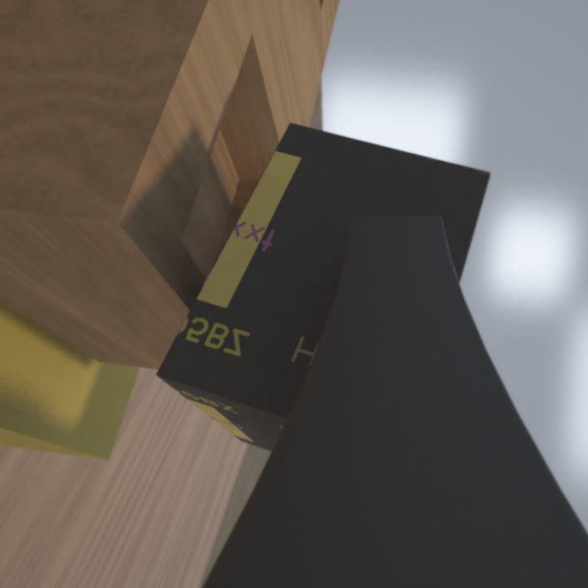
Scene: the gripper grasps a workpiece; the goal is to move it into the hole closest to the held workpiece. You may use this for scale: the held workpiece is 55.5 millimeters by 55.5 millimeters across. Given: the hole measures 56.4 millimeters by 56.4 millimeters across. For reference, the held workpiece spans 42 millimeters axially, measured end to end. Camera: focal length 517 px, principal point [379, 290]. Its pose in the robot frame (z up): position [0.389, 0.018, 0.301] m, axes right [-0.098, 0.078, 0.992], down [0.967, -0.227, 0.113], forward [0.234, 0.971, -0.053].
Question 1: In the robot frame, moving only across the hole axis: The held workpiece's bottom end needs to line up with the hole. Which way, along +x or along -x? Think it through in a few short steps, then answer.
Move down in the image ≈ -22.2 mm, along [0.98, -0.18, 0.00]
Move farther from the camera ≈ 15.6 mm, along [0.18, 0.98, 0.00]
x: -22.2 × 0.98 + 15.6 × 0.18 = -18.9 mm
Final answer: -x
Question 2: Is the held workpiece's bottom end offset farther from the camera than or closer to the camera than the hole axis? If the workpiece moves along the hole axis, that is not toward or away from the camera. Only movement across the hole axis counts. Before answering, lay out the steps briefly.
Leading end at [261, 299], hole at [250, 205]
Gap along the axis ≈ 9.6 mm
Pushed straight in, it lands at [220, 294]
Its miss has a component of 21.5 px closer to the camera
Scale that way ≈ 1.38 px/mm
Offset = 21.5 / 1.38 = 15.6 mm
Final answer: closer
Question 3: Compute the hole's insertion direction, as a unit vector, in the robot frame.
[0.00, 0.00, -1.00]
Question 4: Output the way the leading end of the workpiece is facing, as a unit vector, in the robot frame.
[-0.14, 0.12, -0.98]
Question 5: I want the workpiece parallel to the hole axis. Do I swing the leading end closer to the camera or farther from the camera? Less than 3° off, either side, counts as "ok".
closer
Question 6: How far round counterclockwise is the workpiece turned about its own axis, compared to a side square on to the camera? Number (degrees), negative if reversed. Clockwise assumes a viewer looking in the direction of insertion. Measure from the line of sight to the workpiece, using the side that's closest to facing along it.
-21
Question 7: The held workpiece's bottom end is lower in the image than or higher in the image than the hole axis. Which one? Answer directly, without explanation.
lower
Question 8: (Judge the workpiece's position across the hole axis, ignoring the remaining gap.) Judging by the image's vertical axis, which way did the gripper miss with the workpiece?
Down
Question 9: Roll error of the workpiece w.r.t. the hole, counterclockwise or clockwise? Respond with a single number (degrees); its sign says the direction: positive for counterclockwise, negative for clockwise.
-1
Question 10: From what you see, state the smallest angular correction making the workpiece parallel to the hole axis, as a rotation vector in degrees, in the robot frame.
[-7, -8, 0]
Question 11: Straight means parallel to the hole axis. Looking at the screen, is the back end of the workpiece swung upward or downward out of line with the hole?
downward
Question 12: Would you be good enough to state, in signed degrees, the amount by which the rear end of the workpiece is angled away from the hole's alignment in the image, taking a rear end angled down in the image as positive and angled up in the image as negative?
+9°
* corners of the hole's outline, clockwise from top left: [252, 33], [289, 184], [249, 345], [181, 241]
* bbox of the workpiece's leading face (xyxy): [154, 122, 318, 440]
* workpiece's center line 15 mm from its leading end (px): [323, 317]
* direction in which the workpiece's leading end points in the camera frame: [-0.95, -0.27, 0.14]
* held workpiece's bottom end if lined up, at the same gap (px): [287, 209]
